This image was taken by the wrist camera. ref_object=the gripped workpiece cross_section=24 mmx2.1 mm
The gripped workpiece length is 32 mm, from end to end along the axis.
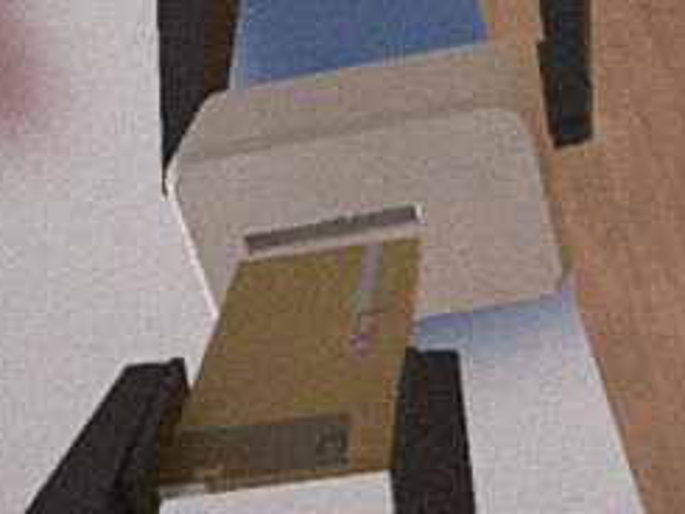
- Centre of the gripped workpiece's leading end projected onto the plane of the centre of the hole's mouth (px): [343, 205]
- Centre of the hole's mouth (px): [332, 229]
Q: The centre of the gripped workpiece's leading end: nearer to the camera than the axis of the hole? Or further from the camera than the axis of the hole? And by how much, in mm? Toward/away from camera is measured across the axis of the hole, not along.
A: Nearer, 4.4 mm
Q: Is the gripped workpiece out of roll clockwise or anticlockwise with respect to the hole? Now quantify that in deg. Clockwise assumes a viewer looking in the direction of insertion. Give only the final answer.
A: Clockwise, 3°
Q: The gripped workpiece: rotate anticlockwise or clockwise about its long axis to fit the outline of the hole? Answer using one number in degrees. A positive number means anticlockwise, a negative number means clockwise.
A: 3
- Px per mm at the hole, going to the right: 7.1
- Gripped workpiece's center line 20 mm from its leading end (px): [299, 380]
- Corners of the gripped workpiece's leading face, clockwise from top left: [239, 260], [419, 234], [422, 248], [243, 273]
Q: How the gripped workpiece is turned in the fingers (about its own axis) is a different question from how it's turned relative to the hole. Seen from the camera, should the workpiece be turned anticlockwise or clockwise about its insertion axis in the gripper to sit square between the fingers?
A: Clockwise
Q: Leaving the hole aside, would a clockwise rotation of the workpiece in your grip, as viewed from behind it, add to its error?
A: No
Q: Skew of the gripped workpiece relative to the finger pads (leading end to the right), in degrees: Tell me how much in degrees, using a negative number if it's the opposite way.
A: 0
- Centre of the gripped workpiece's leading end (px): [330, 254]
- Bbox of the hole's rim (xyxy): [245, 205, 419, 253]
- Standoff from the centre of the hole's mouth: 9.8 mm
